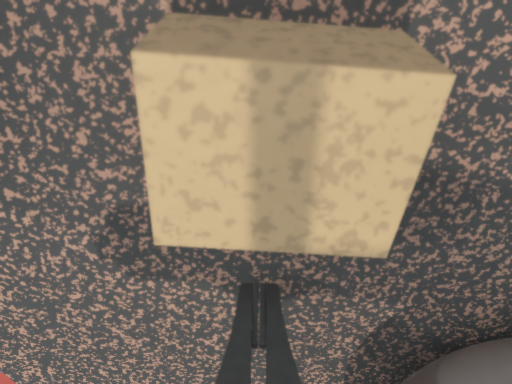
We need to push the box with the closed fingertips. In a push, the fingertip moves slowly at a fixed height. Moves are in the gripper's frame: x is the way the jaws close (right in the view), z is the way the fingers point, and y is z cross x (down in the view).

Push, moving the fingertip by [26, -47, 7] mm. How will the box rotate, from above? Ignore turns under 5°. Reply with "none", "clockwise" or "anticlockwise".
anticlockwise

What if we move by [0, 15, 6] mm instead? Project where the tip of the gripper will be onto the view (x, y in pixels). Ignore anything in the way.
[259, 292]

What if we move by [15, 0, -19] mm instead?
[303, 334]
